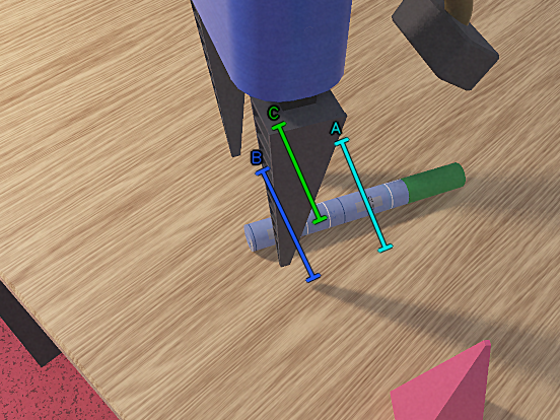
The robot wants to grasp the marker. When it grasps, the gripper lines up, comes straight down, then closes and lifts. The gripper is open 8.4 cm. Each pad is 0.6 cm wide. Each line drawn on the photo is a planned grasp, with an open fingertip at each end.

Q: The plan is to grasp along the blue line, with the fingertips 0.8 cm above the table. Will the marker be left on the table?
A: No
